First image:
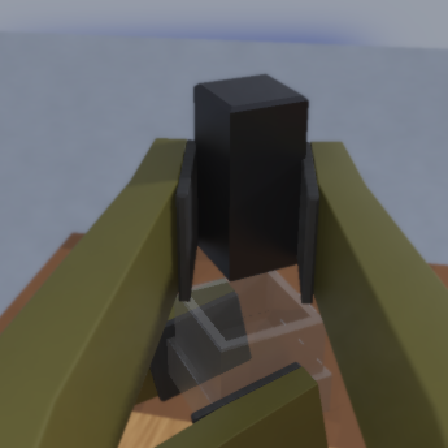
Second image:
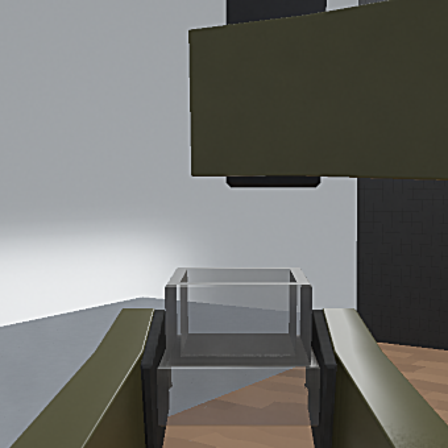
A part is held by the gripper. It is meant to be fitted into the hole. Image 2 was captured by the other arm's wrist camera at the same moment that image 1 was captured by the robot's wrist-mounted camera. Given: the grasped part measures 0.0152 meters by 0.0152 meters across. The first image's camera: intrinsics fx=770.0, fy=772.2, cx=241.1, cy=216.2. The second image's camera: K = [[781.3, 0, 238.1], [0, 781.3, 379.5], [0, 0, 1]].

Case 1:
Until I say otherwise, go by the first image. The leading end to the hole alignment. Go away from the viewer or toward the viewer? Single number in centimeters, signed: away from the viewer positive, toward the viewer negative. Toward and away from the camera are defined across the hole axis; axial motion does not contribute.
0.6
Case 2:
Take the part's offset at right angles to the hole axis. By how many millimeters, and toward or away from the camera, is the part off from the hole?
6 mm toward the camera.
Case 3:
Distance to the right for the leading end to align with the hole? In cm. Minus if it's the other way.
0.0
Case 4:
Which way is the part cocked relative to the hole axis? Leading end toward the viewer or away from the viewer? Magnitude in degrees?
0°
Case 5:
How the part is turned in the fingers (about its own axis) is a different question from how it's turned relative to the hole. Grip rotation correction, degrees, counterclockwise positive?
-27°
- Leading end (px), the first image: x=247, y=256
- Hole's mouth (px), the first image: x=248, y=304
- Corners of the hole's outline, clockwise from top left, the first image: x=187, y=292, x=266, y=272, x=311, y=316, x=226, y=341
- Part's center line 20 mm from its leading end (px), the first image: x=248, y=163
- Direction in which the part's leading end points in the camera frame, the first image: [-0.01, 0.89, 0.46]
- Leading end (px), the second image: x=271, y=186
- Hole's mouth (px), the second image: x=238, y=275
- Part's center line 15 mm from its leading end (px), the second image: x=272, y=93
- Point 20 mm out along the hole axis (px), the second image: x=238, y=159
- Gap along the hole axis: 1.5 cm
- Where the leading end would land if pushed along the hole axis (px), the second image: x=270, y=277
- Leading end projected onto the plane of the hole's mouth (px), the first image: x=245, y=321
